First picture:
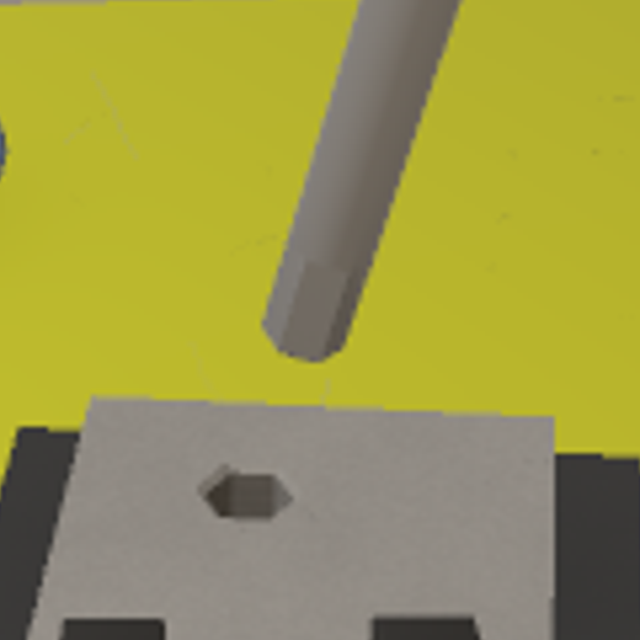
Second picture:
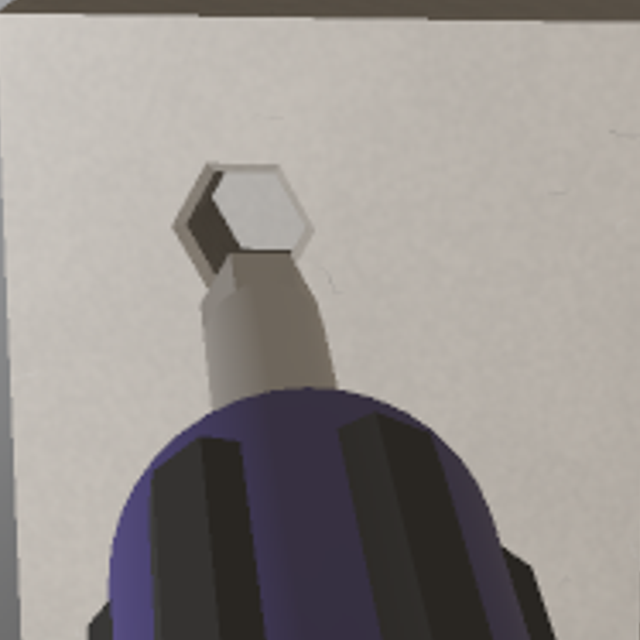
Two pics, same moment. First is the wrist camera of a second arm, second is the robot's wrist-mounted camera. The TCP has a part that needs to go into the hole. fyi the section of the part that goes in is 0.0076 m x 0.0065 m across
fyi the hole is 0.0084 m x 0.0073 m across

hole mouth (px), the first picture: (249, 490)
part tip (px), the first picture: (301, 341)
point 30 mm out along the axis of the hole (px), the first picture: (248, 202)
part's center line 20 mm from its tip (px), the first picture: (365, 140)
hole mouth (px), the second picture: (243, 228)
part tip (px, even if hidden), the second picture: (258, 301)
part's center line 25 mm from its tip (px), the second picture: (276, 409)
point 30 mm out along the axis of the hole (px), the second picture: (140, 342)
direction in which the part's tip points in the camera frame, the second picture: [-0.01, -0.44, 0.90]
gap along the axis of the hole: 17 mm
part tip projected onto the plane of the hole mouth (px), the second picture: (310, 239)
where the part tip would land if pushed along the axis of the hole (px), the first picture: (298, 497)
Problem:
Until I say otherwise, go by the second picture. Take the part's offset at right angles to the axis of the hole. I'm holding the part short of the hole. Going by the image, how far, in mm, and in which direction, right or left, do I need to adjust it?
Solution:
5 mm, left
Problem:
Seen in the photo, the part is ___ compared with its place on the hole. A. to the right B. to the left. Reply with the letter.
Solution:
A
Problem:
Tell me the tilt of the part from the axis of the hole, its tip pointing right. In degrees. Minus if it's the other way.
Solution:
-14
